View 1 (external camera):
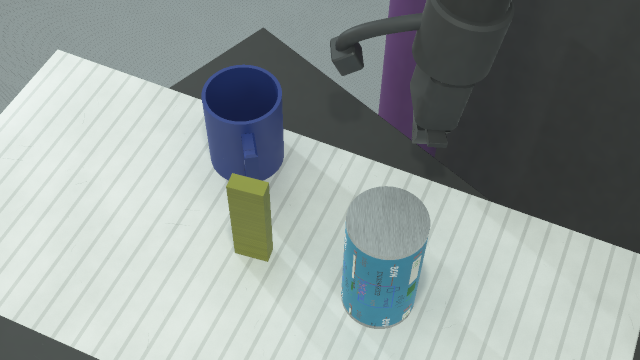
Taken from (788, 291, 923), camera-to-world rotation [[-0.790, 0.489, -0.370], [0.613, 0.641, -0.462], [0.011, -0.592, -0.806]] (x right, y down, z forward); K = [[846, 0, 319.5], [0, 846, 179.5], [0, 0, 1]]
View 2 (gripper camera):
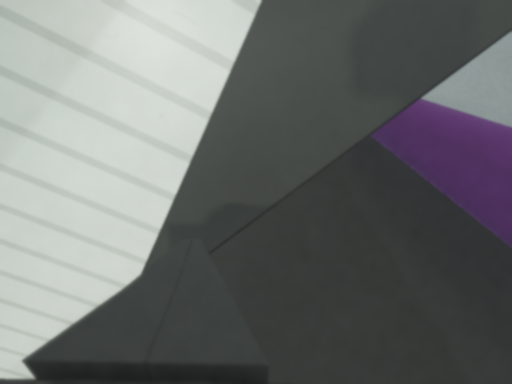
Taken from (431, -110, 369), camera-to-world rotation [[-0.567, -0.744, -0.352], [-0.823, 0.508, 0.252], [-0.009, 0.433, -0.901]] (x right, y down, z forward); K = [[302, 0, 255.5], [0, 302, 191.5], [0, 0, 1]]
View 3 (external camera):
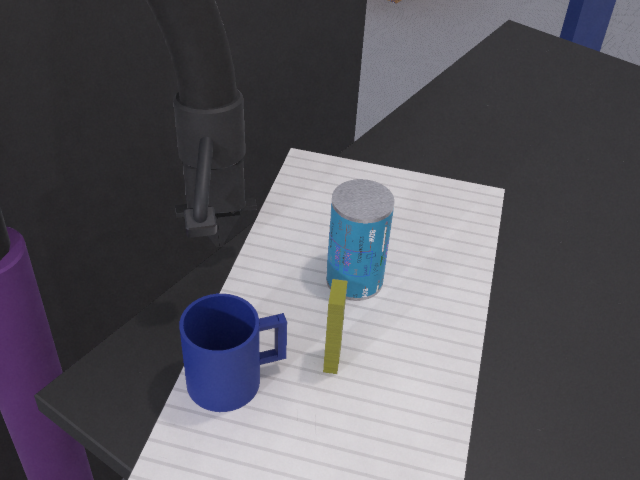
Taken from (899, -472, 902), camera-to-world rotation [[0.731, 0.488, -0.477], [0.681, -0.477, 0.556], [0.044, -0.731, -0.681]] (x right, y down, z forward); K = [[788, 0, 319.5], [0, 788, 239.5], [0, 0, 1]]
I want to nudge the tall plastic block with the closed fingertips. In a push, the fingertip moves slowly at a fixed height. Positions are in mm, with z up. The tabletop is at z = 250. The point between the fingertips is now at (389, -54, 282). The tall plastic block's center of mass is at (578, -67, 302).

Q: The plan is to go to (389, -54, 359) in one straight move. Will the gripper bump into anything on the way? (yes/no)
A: no
